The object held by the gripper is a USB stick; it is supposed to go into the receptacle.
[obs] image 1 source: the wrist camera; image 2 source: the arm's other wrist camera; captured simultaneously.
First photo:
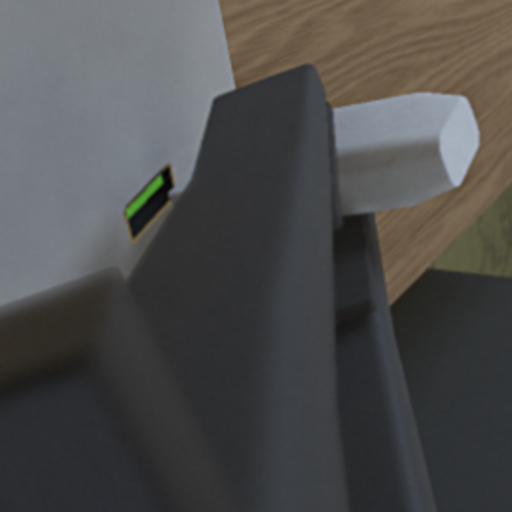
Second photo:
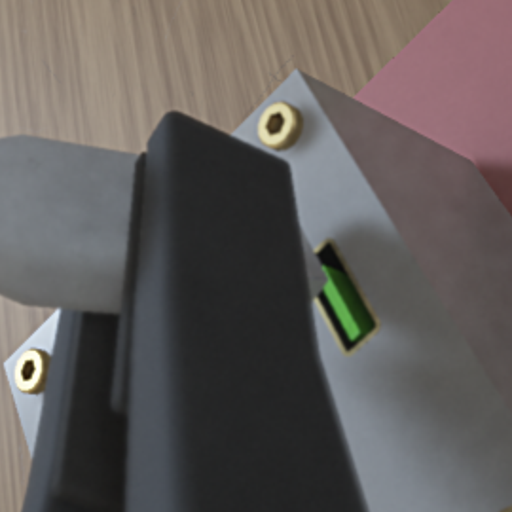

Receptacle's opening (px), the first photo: [151, 202]
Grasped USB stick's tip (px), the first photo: [191, 185]
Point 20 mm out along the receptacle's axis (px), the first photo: [280, 215]
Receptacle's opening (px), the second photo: [338, 295]
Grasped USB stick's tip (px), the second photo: [298, 253]
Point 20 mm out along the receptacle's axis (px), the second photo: [220, 255]
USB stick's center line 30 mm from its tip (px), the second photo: [66, 222]
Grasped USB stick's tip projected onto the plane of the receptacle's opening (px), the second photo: [319, 260]
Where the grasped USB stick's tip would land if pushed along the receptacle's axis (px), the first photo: [168, 183]

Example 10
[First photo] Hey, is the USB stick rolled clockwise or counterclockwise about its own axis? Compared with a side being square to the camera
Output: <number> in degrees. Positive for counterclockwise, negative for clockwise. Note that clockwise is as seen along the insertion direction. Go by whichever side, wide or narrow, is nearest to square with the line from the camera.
26.1

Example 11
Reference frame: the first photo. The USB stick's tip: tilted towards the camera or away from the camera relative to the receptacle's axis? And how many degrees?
Away, 5.7°

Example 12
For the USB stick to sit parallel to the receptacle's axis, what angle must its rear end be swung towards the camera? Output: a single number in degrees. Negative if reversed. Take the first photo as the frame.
-5.7

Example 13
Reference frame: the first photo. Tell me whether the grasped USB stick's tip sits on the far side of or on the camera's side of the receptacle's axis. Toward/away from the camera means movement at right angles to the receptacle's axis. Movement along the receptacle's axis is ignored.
Far side

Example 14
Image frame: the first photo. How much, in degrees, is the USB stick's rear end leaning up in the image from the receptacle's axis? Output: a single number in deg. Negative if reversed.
12.3
